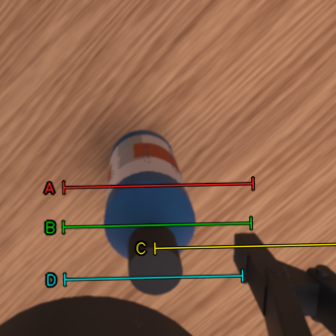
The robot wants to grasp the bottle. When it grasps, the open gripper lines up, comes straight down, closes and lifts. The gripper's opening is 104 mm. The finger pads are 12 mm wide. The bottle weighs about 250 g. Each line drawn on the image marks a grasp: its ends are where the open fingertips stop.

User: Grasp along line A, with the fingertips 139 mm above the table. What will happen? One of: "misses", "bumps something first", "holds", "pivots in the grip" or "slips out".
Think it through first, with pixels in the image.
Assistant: Open fingertips: [63, 187] and [253, 183]
Way in: clear.
Between the pads: nothing. They close 17 mm to the side of it.
Answer: misses
